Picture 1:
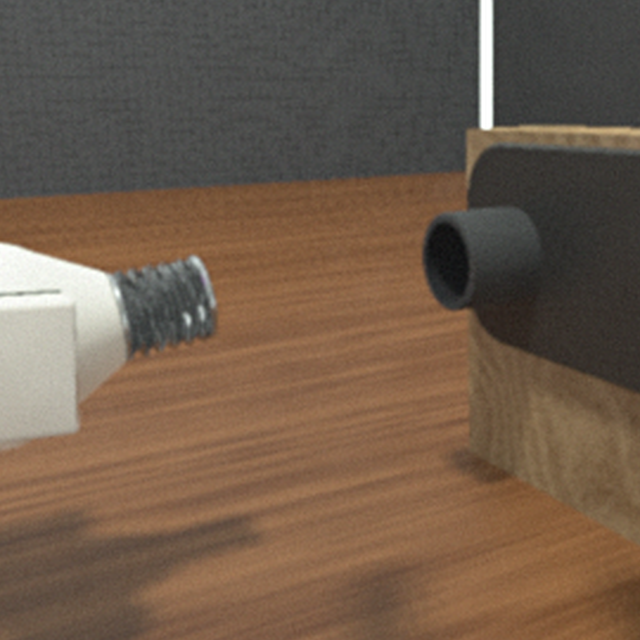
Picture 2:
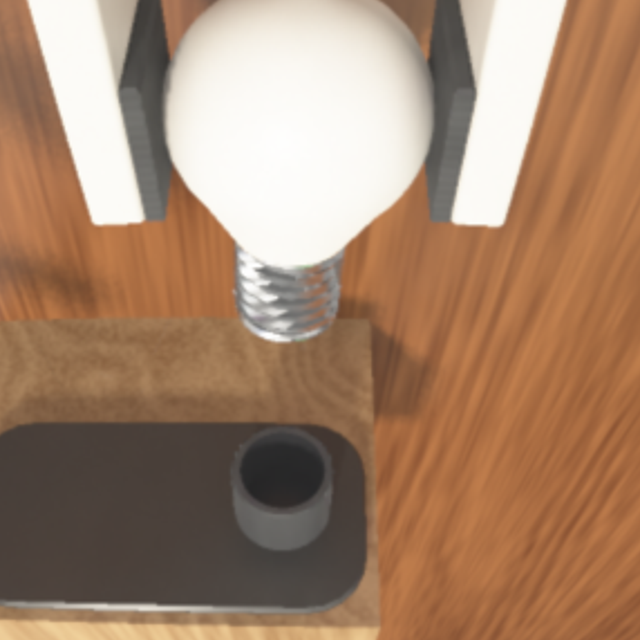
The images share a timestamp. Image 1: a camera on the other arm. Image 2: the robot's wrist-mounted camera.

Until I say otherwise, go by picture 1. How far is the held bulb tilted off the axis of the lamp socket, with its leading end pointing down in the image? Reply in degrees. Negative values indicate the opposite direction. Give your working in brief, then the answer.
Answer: Leading end at x=204, y=297
10 mm back along its center line: x=139, y=312
If it were straight, that would be at x=139, y=305
The difference has a component of 6.4 px down in the image
At about 6.61 px/mm, that's 6.4 / 6.61 = 1.0 mm
Its tail end leans asin(1.0 / 10) = 6° that way, so its leading end points up in the image
So: -6
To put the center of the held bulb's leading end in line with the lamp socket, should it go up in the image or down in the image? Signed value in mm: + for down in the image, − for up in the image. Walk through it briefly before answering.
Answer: Leading end at x=204, y=297, lamp socket at x=446, y=262
Gap along the axis ≈ 45.1 mm
Pushed straight in, it lands at x=445, y=266
Its miss has a component of 3.9 px down in the image
Scale that way ≈ 5.44 px/mm
Offset = 3.9 / 5.44 = 0.7 mm
So: -0.7
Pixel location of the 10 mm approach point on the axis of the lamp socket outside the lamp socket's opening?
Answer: x=399, y=268
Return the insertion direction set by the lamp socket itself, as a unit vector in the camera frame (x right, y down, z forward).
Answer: [0.84, -0.12, 0.53]
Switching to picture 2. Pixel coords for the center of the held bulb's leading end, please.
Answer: x=285, y=306
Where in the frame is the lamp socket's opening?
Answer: x=282, y=469
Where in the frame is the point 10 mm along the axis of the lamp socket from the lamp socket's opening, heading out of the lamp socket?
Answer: x=282, y=441
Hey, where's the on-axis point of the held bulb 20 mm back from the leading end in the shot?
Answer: x=293, y=188
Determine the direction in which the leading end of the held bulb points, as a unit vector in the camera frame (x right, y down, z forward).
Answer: [-0.05, 0.49, 0.87]
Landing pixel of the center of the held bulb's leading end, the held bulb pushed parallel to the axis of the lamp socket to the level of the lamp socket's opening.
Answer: x=284, y=465
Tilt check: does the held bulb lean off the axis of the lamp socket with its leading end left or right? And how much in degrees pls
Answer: 2° left
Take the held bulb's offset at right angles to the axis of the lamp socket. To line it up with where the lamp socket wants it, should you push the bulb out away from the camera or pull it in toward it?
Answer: Pull in
